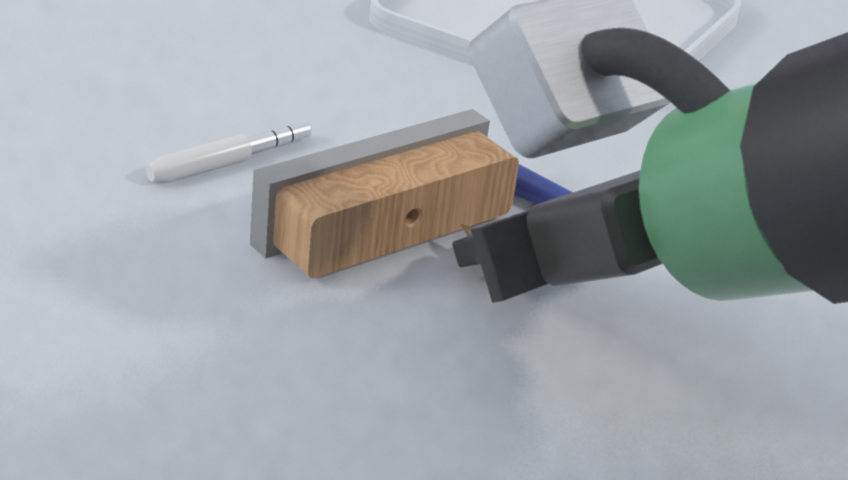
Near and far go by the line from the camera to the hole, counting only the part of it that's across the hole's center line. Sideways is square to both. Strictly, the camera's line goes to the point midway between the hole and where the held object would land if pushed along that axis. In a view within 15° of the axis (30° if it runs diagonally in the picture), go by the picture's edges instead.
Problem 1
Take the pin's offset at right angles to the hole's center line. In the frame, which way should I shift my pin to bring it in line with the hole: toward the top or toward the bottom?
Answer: bottom

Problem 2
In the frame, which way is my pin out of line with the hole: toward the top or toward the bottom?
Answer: top

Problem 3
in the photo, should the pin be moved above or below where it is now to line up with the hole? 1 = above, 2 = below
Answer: 2

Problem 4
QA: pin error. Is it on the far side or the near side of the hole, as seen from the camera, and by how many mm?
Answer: Far side, 16.9 mm
